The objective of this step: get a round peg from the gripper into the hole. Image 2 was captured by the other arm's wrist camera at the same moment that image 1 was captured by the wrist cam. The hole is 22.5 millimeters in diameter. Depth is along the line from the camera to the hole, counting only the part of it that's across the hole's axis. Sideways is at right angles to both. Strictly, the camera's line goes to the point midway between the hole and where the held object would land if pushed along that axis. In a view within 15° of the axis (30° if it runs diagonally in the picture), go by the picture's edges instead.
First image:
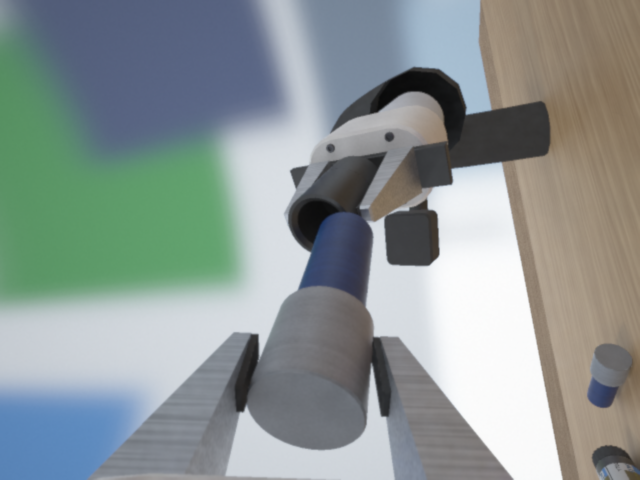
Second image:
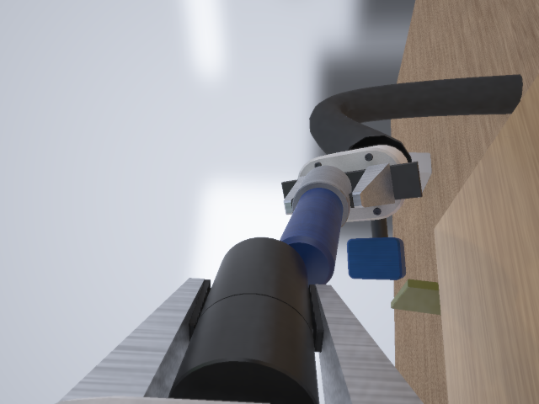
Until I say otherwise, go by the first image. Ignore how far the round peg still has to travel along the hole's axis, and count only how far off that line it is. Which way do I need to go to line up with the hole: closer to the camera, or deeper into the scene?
Deeper into the scene.
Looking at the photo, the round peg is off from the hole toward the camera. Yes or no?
Yes
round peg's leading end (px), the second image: (301, 266)
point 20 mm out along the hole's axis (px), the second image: (267, 249)
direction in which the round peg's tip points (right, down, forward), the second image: [-0.27, 0.35, -0.90]
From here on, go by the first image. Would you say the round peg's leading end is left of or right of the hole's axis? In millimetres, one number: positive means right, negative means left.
10.7
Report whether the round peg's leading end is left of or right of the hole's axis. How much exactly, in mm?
10.7 mm right
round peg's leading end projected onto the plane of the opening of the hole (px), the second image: (302, 272)
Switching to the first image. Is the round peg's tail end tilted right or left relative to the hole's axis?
right
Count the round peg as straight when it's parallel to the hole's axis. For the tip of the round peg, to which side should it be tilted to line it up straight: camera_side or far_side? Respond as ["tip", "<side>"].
["tip", "camera_side"]
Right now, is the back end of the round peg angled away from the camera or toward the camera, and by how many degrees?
Toward the camera, 6 degrees
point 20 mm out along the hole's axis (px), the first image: (299, 250)
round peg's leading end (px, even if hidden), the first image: (346, 234)
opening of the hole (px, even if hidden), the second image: (263, 277)
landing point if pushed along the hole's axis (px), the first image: (349, 229)
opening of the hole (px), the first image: (319, 226)
